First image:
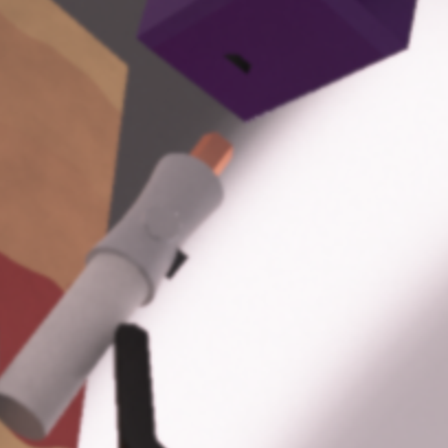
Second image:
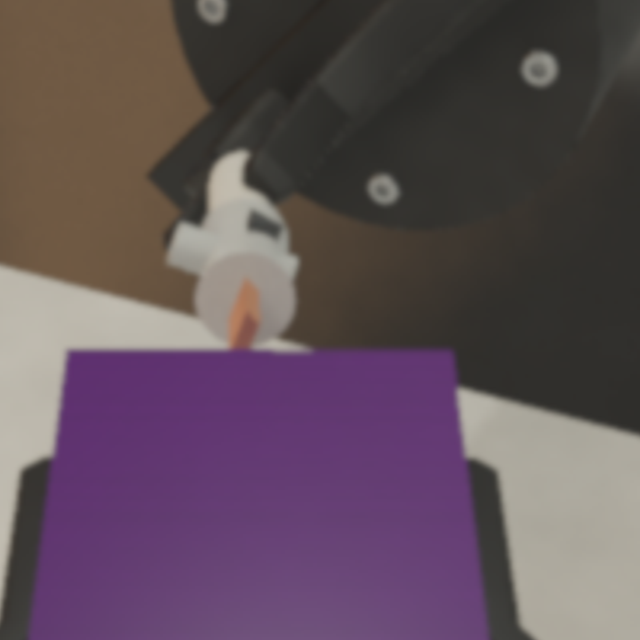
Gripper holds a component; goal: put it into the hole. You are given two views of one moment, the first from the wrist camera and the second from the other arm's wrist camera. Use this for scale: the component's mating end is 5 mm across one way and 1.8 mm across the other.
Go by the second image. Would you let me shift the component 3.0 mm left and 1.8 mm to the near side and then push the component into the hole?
Not yet. Swing the component's rear end 21° to the near side, pivoting on its tip. Turn it 21° clockwise, as seen from its rear end. Then make that move, and slide it straight in.
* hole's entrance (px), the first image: [239, 62]
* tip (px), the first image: [221, 141]
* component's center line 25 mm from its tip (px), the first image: [135, 257]
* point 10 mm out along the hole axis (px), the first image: [226, 116]
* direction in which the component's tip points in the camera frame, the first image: [0.53, -0.72, 0.45]
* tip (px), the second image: [246, 334]
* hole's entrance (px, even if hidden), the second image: [212, 444]
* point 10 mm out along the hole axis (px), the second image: [214, 368]
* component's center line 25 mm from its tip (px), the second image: [243, 253]
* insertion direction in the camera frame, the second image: [0.00, 0.77, -0.64]
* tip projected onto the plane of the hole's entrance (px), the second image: [245, 458]
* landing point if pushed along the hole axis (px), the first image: [245, 47]
